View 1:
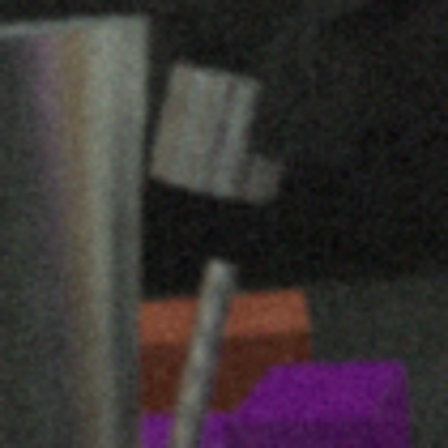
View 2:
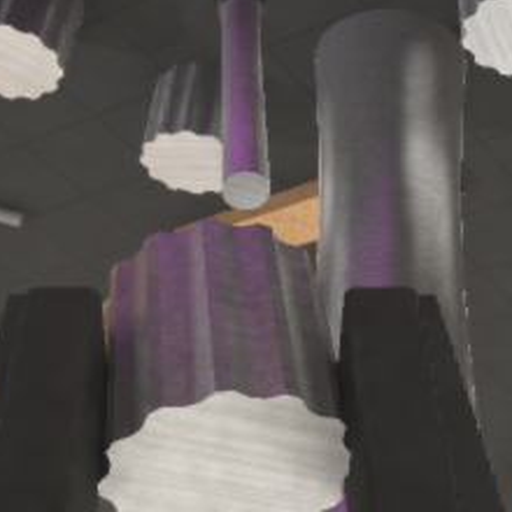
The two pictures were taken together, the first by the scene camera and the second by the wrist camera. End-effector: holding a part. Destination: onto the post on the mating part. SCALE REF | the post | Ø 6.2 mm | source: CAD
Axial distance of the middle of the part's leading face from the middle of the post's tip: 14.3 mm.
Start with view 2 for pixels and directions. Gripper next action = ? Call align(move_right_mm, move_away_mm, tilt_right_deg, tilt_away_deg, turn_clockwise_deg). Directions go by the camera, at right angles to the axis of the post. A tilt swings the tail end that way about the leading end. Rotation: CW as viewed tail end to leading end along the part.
align(4.2, -3.7, -5, -3, 0)

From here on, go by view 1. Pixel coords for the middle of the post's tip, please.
[224, 264]

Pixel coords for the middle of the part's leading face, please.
[211, 186]

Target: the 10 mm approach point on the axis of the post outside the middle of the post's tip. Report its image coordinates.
[234, 213]

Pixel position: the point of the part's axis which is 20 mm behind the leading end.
[235, 85]

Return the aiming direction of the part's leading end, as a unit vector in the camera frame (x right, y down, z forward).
[-0.23, 0.97, 0.10]

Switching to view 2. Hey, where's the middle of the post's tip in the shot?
[245, 190]

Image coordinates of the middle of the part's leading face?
[212, 298]

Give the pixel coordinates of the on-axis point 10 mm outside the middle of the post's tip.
[247, 246]

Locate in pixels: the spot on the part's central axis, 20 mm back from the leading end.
[227, 462]

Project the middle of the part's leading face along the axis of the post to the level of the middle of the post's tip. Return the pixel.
[213, 214]

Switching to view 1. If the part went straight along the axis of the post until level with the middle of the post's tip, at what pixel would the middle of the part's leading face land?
[195, 258]

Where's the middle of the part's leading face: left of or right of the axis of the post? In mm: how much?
left, 5.6 mm

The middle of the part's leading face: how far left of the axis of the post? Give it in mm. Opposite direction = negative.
5.6

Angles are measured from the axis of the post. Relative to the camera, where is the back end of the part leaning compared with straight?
Toward the camera
